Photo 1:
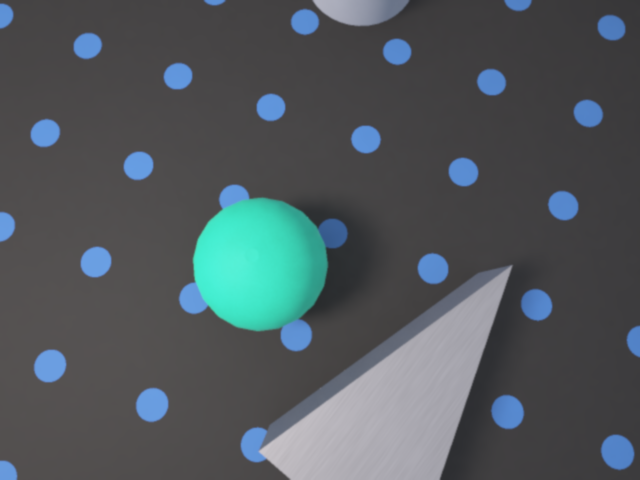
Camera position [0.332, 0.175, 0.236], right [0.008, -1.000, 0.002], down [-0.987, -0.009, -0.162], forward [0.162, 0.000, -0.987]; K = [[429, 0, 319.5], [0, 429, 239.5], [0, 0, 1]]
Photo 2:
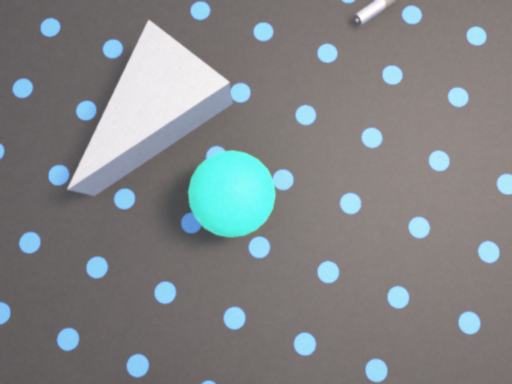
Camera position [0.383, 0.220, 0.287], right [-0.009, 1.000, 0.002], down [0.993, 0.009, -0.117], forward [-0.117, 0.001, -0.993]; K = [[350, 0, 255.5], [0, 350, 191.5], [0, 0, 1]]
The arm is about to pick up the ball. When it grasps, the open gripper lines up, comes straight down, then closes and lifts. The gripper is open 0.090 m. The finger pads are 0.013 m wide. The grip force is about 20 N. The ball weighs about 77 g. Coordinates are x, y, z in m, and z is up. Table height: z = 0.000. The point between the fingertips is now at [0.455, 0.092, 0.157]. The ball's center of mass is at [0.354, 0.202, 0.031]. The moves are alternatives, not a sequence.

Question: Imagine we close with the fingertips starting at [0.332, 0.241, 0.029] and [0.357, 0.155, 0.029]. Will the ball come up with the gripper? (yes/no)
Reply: yes

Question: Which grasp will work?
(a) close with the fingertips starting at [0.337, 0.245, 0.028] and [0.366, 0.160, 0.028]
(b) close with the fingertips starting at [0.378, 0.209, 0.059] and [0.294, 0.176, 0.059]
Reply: (a)
